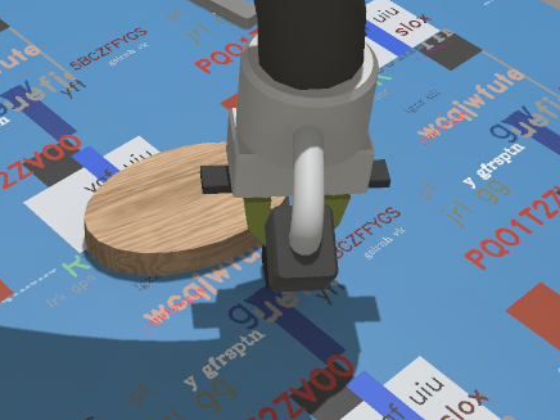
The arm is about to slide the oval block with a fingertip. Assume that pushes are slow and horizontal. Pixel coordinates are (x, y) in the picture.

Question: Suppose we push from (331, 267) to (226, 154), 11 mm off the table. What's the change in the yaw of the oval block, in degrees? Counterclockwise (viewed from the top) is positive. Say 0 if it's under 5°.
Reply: 46
